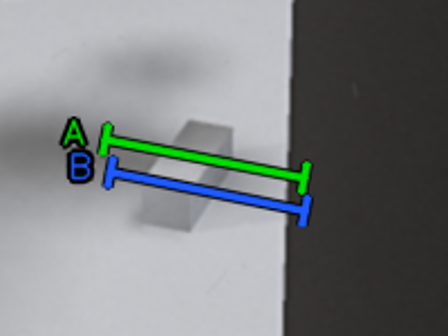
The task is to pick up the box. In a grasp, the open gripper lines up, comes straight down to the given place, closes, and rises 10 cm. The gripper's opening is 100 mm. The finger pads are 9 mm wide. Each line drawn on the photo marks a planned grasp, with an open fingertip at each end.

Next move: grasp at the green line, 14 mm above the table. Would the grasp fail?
No.
